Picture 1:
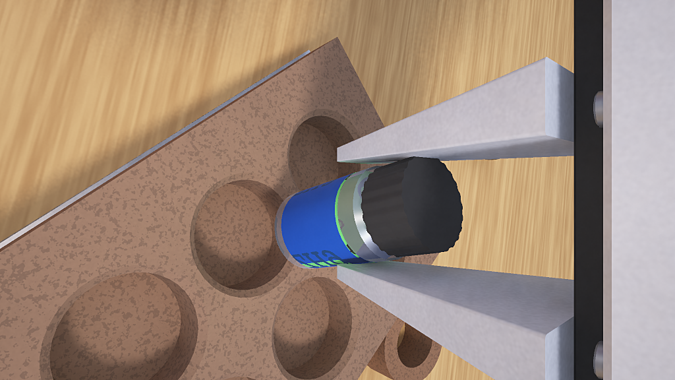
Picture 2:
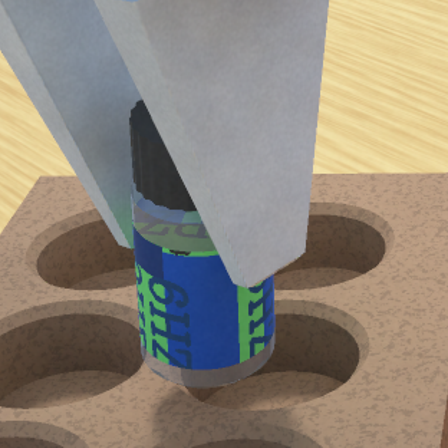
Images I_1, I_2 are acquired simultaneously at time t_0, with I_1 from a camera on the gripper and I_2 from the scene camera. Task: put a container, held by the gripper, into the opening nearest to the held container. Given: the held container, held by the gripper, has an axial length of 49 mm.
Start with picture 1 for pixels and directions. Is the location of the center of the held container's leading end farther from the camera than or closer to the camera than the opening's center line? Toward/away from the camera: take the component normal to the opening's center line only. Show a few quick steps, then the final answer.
Picture 1: leading end at [303, 230], opening at [251, 234]
Picture 2: leading end at [208, 352], opening at [269, 351]
Let g be the gap along the axis, d the offset away from picture 1's camera, and s the offset downward in picture 1
s ≈ -0.9 mm
In picture 1 it looks 15.9 mm out along the axis: 0.48 g + 0.88 d + 0.01 s = 15.9
In picture 2 it looks 1.2 mm out along the axis: 0.85 g - 0.32 d + 0.42 s = 1.2
Solving: g = 7.2 mm, d = 14.2 mm
So: Farther
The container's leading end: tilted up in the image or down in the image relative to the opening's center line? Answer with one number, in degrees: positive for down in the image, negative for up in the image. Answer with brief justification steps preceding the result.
Leading end at [303, 230]
30 mm back along its center line: [372, 215]
If it were straight, that would be at [372, 229]
The difference has a component of 13.9 px up in the image
At about 3.9 px/mm, that's 13.9 / 3.9 = 3.6 mm
Its rear end leans asin(3.6 / 30) = 7° that way, so its leading end points down in the image
So: 7
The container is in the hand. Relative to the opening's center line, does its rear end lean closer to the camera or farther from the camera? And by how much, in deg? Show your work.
If it were straight, the container would be seen about 36° from end-on
It's seen about 37° from end-on
Its rear end leans 37 - 36 = 1° farther from the camera, so its leading end points closer to the camera
So: 1° farther
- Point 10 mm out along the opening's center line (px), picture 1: [268, 233]
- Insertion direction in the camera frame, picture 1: [-0.65, 0.09, 0.75]
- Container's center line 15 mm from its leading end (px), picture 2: [205, 284]
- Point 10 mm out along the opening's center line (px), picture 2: [264, 305]
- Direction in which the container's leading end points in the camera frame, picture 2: [-0.02, 0.90, 0.44]
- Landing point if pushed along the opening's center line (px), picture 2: [212, 386]
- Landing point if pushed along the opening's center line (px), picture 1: [290, 230]
